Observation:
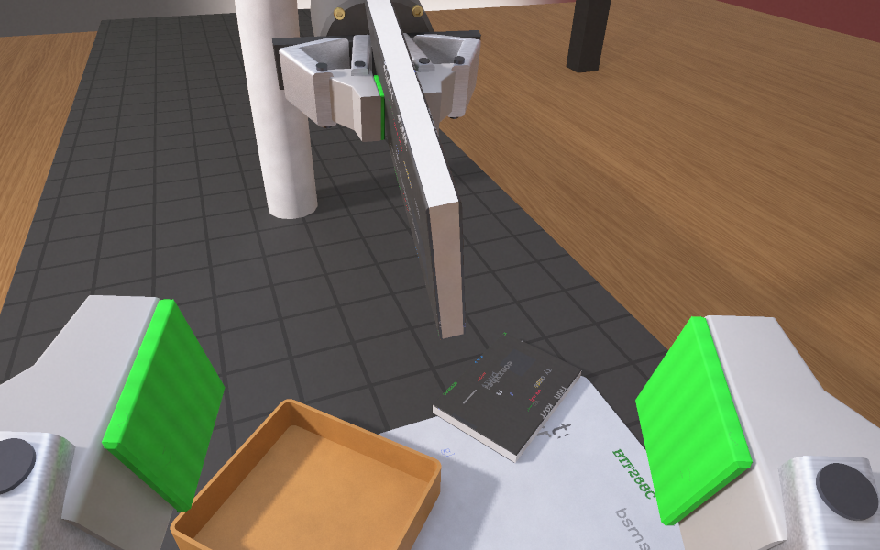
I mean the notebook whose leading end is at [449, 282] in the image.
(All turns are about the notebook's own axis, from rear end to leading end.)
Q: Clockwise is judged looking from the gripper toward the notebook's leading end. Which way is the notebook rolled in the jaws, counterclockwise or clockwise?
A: Clockwise

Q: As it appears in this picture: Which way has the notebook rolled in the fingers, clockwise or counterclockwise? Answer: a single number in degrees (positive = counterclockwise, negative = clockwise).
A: 9
